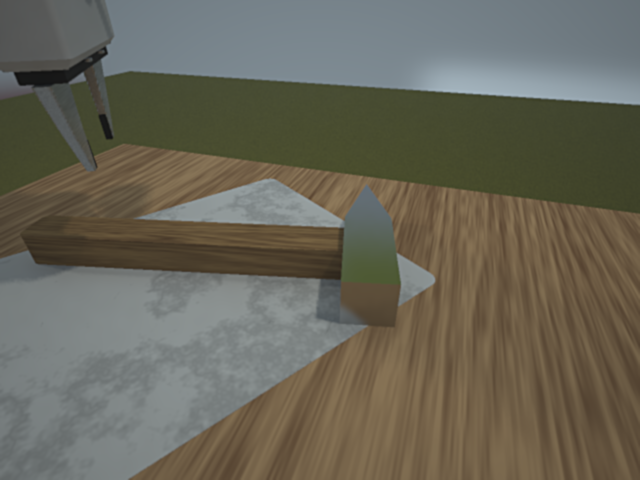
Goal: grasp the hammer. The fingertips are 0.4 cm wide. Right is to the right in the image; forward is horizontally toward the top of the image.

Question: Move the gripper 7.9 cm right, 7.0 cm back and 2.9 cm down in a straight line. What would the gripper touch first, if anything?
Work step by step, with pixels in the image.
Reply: Path of the gripper's tip: (102, 152) to (208, 255)
Height above the table: 7.7 cm to 4.7 cm
Nothing is in the way.
Answer: Nothing
